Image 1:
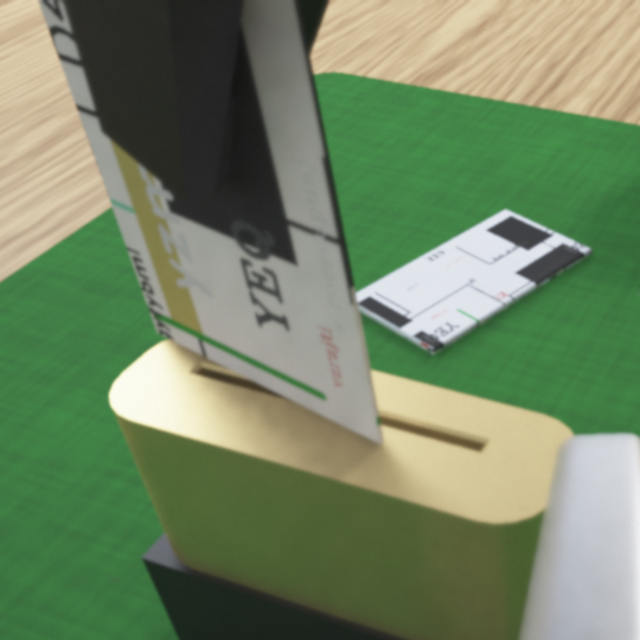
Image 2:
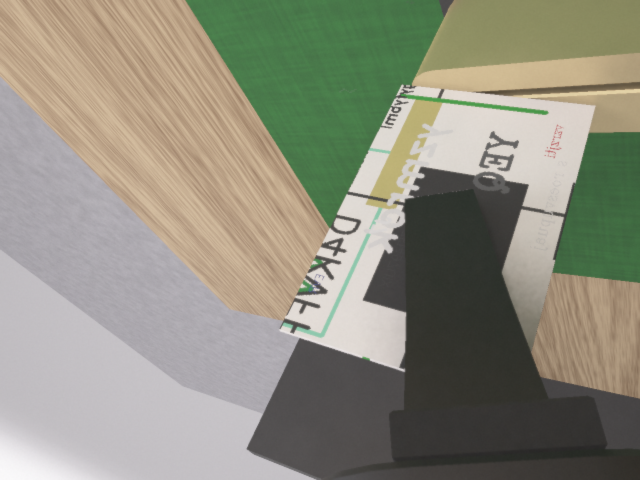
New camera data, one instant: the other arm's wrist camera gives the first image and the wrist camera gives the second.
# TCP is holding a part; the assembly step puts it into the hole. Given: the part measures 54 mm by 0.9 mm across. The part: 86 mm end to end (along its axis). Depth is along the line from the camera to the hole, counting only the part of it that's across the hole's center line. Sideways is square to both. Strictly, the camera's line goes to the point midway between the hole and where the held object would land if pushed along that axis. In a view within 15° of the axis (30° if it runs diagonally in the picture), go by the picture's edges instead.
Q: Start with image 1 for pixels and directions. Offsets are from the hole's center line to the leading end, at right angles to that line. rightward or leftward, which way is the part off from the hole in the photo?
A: leftward
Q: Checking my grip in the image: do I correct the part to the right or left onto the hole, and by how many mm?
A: Right, 10.2 mm
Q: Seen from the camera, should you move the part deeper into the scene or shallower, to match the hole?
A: Shallower
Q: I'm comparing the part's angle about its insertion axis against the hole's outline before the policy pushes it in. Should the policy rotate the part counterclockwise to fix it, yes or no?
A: Yes.
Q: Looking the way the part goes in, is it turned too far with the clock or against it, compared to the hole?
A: With it
